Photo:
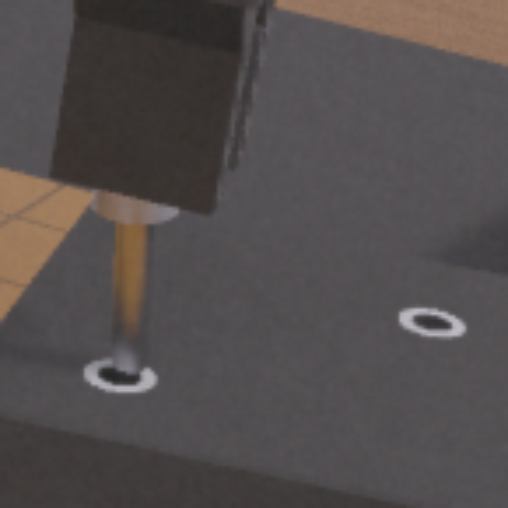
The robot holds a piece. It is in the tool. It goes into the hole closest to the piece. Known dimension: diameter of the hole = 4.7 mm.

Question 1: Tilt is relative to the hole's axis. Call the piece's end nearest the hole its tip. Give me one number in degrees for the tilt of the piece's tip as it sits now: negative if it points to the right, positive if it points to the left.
-4°

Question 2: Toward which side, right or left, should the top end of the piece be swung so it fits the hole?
right

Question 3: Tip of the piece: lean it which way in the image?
Left

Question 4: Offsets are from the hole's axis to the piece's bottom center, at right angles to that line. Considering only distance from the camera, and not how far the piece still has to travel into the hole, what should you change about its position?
Move it closer to the camera

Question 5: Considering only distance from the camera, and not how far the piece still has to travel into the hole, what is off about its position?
It is too far from the camera

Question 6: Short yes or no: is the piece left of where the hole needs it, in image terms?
No
